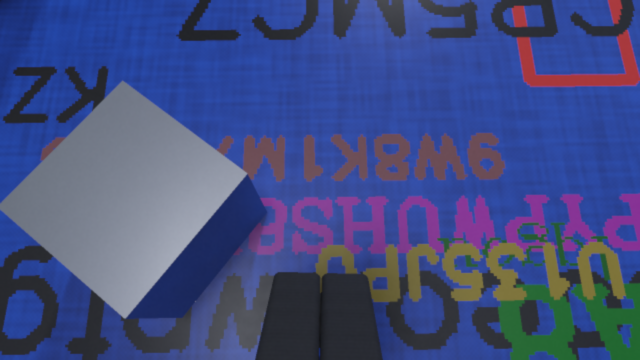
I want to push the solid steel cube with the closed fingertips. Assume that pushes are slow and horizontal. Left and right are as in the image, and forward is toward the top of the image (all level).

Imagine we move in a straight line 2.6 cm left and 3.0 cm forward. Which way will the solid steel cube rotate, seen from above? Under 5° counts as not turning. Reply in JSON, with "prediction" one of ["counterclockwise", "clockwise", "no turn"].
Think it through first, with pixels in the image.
The push goes from [320, 314] to [219, 191].
In the image, it goes mostly up.
The center of mass is at [155, 210]. Projected to the push's height, it's at [169, 219].
The push's line passes right of the center of mass.
Pushing up, right of the center of mass, turns it counterclockwise.
Answer: {"prediction": "counterclockwise"}

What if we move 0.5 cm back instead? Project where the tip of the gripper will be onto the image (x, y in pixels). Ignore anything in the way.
[319, 336]
